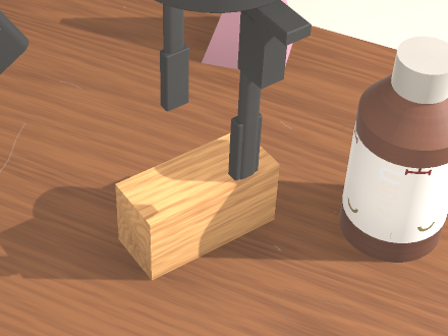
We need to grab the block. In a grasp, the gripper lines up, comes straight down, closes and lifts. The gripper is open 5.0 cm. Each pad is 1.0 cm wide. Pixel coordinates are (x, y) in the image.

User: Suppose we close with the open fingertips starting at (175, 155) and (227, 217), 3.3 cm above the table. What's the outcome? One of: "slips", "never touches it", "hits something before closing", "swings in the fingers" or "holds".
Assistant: holds
